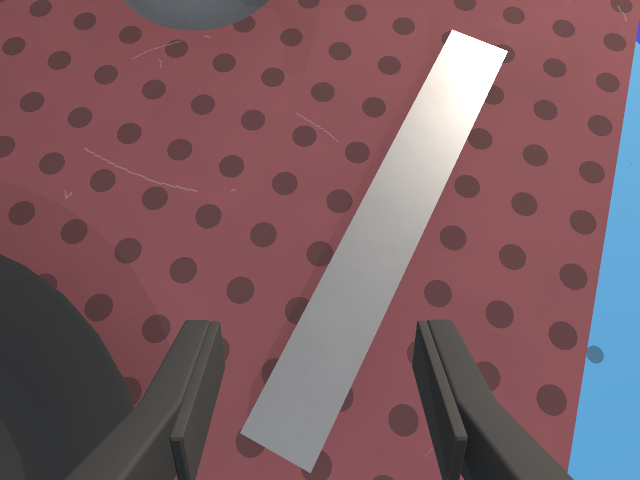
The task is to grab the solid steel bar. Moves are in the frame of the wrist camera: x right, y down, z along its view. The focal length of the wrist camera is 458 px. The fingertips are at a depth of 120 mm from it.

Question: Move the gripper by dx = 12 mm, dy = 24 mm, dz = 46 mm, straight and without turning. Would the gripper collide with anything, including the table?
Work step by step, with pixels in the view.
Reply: Path of the gripper's tip: (318, 343) to (352, 381)
Height above the table: 95 mm to 44 mm
Nothing is in the way.
Answer: No
